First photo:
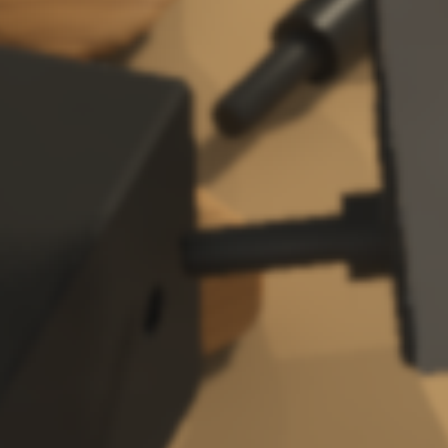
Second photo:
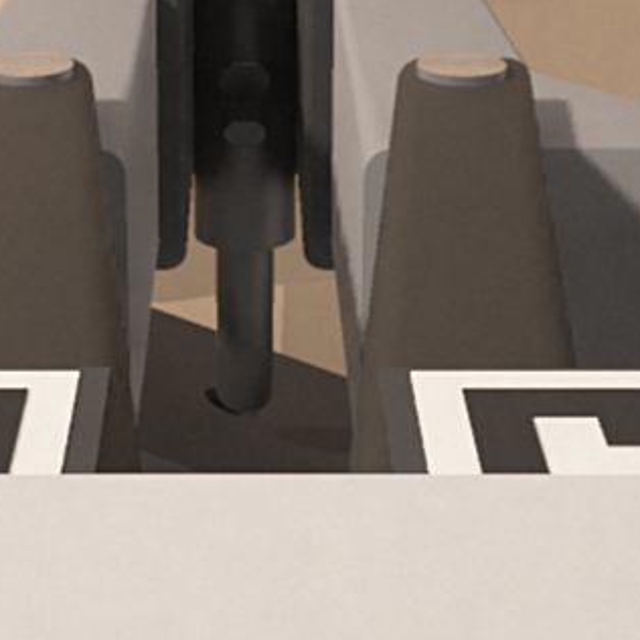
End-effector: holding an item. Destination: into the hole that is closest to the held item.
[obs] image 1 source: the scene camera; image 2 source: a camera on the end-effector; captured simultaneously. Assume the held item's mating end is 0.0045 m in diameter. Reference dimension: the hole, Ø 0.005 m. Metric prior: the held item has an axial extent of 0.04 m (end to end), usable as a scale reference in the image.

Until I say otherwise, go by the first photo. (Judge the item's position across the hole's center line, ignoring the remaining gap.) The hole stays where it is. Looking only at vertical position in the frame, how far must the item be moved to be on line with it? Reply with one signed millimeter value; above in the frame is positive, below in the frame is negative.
-5.3 mm
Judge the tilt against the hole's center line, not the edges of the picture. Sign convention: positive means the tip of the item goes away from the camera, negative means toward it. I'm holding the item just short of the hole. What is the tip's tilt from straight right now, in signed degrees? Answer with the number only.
-13.2
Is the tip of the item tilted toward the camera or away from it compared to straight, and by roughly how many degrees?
Toward the camera, 13.2°
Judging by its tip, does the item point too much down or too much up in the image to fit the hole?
down
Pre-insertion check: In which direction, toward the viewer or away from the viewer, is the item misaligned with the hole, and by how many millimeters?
Toward the viewer, 4.3 mm
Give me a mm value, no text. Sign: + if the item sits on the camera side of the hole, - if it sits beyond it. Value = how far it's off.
4.3
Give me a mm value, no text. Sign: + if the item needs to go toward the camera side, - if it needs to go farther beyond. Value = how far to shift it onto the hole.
-4.3
